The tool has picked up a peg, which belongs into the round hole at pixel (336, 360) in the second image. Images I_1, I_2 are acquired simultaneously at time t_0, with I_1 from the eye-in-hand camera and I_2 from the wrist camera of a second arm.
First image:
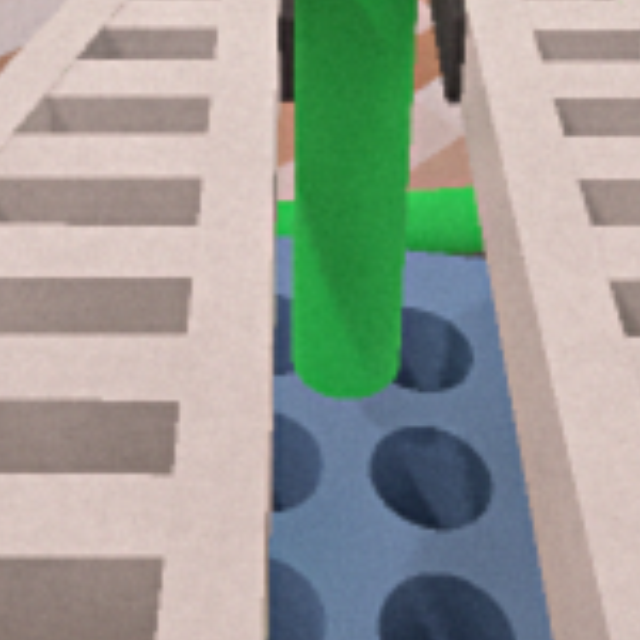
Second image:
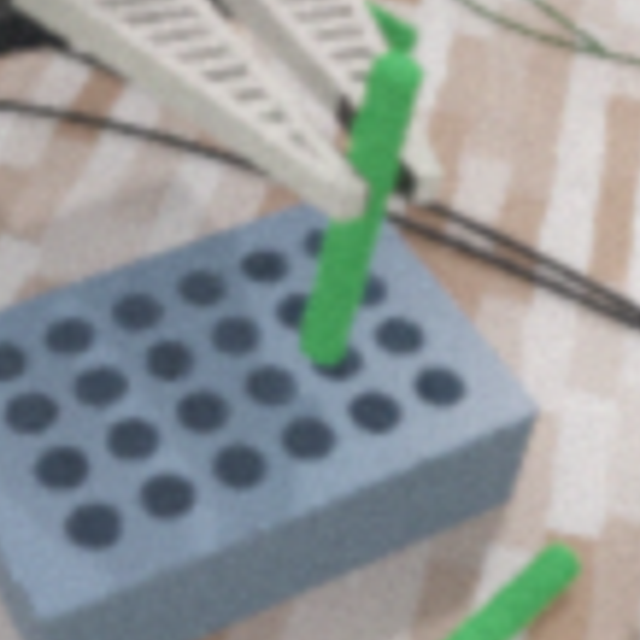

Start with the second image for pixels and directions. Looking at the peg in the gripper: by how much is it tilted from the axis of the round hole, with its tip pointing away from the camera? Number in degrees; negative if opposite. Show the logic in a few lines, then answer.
Tip at (320, 351)
50 mm back along its center line: (378, 138)
If it were straight, that would be at (342, 147)
The difference has a component of 14.6 px further from the camera
At about 3.84 px/mm, that's 14.6 / 3.84 = 3.8 mm
Its rear end leans asin(3.8 / 50) = 4° that way, so its tip points nearer to the camera
=> -4
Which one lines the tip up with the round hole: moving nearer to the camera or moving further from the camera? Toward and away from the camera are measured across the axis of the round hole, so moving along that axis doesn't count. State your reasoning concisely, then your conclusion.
The second image: tip at (320, 351), round hole at (336, 360)
The first image: tip at (345, 369), round hole at (261, 458)
Let g be the gap along the axis, d the offset away from the second image's camera, and s the offset to the right in the second image
s ≈ -3.3 mm
In the second image it looks 1.3 mm out along the axis: 0.67 g + 0.74 d + 0.01 s = 1.3
In the first image it looks 8.1 mm out along the axis: 0.66 g - 0.67 d + 0.35 s = 8.1
Solving: g = 8.3 mm, d = -5.7 mm
=> further
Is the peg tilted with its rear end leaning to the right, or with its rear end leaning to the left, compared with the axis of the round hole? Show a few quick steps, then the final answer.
Tip at (320, 351)
50 mm back along its center line: (378, 138)
If it were straight, that would be at (342, 147)
The difference has a component of 35.4 px to the right
At about 6.15 px/mm, that's 35.4 / 6.15 = 5.8 mm
Its rear end leans asin(5.8 / 50) = 7° that way, so its tip points to the left
=> right
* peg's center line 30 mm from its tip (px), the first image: (354, 69)
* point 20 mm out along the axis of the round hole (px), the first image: (294, 279)
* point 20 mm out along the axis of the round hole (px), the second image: (345, 288)
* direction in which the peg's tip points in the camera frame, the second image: [-0.17, 0.59, 0.79]
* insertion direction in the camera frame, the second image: [-0.05, 0.55, 0.84]
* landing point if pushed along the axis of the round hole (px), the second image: (317, 380)
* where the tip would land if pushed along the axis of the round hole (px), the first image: (330, 439)
